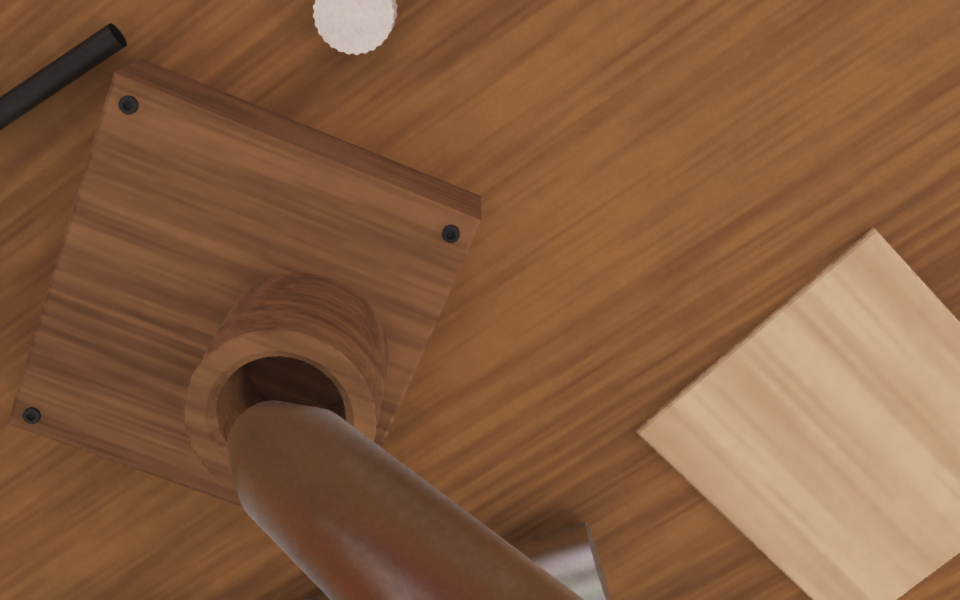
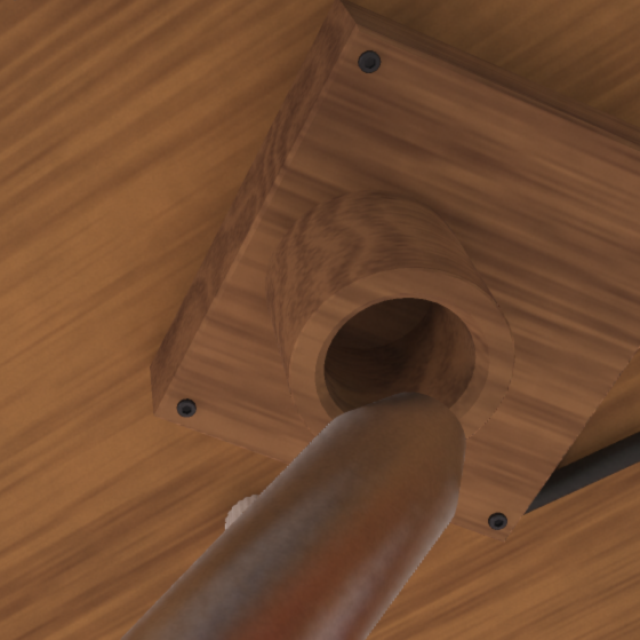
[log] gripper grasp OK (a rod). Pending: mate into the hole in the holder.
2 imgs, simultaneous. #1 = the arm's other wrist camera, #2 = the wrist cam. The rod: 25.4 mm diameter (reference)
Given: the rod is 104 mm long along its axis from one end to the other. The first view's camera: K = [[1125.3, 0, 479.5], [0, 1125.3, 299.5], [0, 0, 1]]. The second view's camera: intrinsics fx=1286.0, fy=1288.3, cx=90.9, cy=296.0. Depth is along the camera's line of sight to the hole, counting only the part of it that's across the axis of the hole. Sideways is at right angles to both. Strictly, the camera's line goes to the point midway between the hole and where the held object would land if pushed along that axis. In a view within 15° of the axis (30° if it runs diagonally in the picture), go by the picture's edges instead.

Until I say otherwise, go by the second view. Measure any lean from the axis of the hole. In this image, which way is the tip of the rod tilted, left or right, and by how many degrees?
Right, 31 degrees

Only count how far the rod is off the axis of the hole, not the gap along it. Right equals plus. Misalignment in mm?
-1.6 mm

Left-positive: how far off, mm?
1.6 mm

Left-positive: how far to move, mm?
-1.6 mm

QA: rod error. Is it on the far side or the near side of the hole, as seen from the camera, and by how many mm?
Far side, 3.3 mm

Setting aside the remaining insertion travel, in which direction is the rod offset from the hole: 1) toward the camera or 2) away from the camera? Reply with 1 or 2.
2
